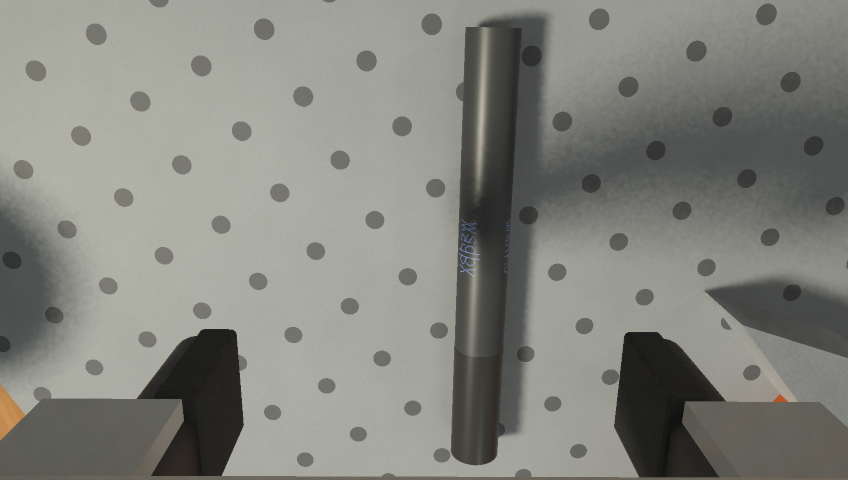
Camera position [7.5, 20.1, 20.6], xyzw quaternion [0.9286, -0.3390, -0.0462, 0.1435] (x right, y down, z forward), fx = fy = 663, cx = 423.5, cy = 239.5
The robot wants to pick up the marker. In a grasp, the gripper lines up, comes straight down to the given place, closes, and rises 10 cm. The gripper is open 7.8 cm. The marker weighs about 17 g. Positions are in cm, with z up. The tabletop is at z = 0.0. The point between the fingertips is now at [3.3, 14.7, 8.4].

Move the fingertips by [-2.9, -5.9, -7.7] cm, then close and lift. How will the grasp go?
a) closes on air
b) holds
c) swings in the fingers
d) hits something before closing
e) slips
b

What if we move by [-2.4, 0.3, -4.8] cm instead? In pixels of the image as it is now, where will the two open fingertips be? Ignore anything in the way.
[214, 334] and [492, 336]

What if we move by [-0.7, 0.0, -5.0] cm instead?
[269, 303] and [547, 305]
